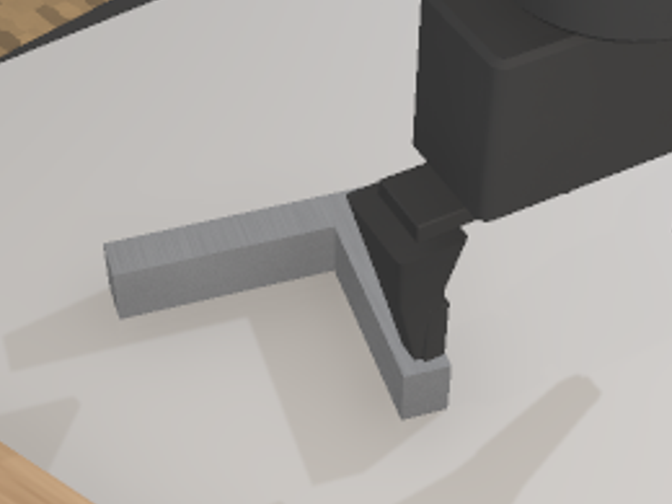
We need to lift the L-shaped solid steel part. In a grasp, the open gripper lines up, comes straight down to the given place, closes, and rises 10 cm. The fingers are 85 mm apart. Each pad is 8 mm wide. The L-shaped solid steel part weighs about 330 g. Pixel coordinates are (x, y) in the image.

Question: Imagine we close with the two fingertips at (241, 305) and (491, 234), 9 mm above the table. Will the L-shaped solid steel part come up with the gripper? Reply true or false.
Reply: true
